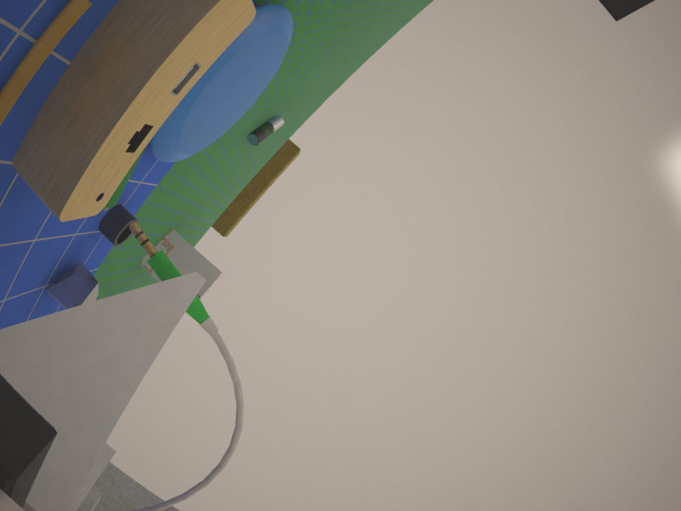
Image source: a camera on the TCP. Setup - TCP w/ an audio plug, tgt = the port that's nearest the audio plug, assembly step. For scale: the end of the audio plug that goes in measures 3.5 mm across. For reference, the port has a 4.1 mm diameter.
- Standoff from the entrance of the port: 17 mm
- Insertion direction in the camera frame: [-0.74, -0.65, -0.16]
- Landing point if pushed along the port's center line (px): (101, 194)

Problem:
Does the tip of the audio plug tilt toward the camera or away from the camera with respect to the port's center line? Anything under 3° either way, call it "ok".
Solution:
Toward

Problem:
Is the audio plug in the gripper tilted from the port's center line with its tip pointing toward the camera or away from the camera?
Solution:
Toward
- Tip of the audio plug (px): (132, 224)
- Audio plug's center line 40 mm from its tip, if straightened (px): (214, 298)
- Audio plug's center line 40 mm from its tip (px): (198, 313)
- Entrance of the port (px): (100, 197)

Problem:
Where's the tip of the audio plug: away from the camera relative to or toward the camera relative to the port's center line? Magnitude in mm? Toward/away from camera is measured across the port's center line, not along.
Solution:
Toward, 1 mm

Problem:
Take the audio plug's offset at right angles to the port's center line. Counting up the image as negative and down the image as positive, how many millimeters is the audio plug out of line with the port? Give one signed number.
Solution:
-1 mm

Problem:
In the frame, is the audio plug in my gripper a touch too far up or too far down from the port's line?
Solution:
up
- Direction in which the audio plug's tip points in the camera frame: [-0.57, -0.79, -0.21]
